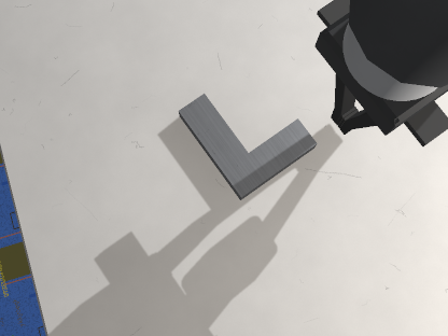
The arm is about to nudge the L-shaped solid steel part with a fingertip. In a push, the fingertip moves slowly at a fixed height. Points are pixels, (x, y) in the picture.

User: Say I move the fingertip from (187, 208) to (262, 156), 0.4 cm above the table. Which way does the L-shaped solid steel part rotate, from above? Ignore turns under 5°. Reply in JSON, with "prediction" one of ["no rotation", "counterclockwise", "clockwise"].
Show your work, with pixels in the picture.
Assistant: In the picture, it goes mostly right.
The center of mass is at (243, 148).
The push's line passes below the center of mass.
Pushing right, below the center of mass, turns it counterclockwise.
Answer: {"prediction": "counterclockwise"}
